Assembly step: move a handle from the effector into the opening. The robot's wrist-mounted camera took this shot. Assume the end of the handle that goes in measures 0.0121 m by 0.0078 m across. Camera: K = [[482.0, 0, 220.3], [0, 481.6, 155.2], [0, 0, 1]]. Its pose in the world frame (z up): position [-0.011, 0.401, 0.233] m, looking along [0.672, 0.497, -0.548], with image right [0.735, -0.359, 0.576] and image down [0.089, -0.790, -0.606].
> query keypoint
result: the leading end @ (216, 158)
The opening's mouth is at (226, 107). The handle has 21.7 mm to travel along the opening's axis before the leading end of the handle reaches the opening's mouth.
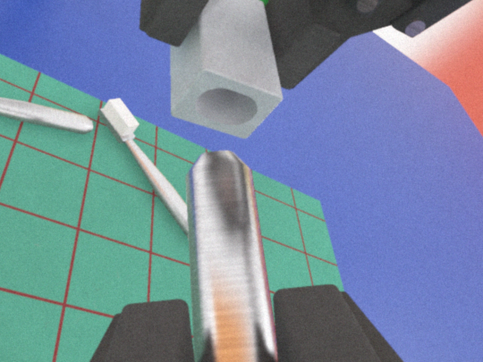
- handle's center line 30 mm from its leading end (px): (232, 318)
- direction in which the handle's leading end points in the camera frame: [-0.08, -0.80, 0.59]
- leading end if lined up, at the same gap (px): (234, 185)
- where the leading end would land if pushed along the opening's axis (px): (210, 77)
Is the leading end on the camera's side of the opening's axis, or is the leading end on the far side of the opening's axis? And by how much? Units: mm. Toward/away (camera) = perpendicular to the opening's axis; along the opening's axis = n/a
camera's side, 9.8 mm
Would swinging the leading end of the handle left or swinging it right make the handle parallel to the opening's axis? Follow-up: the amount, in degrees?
right, 1°
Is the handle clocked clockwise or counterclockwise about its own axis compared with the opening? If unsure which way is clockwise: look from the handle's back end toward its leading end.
counterclockwise
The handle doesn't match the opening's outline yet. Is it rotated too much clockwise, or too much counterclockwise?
It's rotated too much counterclockwise.
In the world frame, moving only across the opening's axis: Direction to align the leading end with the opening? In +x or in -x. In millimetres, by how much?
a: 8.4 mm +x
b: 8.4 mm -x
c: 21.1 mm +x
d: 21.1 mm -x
a
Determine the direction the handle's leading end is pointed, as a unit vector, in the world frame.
[0.27, 0.96, 0.11]
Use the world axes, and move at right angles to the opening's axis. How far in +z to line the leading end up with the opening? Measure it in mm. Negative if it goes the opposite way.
-5.6
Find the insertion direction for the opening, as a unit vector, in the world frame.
[0.28, 0.95, 0.11]
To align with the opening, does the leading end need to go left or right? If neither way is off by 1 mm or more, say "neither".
right
